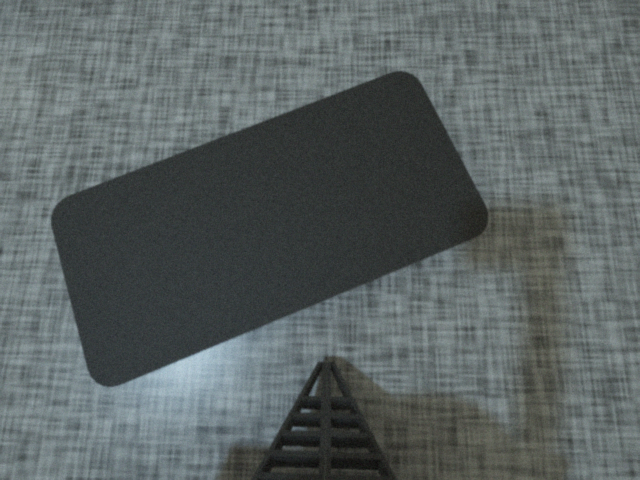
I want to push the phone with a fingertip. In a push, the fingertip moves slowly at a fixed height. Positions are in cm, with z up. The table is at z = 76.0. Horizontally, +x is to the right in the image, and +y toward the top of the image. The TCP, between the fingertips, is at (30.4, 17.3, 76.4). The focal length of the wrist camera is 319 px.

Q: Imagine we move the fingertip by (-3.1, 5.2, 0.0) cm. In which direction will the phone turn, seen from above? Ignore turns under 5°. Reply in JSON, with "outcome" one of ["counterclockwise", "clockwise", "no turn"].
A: {"outcome": "clockwise"}
